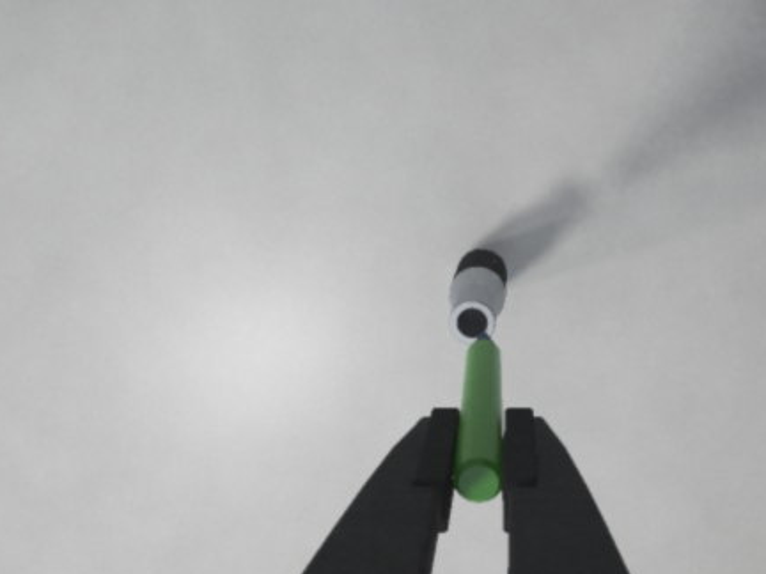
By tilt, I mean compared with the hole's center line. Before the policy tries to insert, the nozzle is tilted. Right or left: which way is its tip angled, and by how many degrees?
Left, 2 degrees
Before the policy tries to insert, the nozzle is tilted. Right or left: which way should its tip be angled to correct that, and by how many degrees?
Right, 2 degrees
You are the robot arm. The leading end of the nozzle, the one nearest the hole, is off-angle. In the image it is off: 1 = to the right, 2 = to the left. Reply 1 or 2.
2
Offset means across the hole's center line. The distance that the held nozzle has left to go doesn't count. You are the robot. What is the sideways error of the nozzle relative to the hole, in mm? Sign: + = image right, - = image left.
+4.0 mm
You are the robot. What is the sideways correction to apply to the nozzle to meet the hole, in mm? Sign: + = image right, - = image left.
-4.0 mm
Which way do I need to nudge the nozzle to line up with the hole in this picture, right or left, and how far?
Left, 4.0 mm
